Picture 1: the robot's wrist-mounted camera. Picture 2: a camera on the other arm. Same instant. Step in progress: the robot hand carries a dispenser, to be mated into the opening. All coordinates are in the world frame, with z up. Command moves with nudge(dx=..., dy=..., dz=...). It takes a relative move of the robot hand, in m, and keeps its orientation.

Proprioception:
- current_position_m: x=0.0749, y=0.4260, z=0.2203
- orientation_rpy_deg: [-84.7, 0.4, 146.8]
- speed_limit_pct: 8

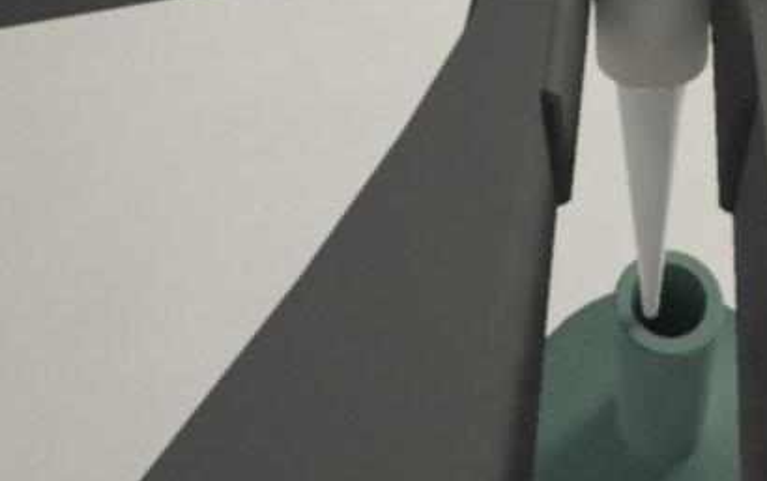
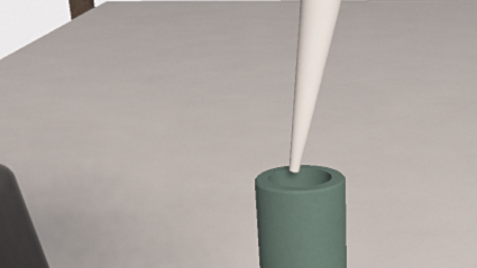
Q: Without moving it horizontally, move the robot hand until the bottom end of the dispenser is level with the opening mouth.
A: nudge(dx=0.0000, dy=0.0000, dz=-0.0003)
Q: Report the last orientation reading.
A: [-84.7, 0.4, 146.8]
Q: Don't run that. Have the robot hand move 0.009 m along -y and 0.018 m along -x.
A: nudge(dx=-0.0180, dy=-0.0090, dz=0.0000)
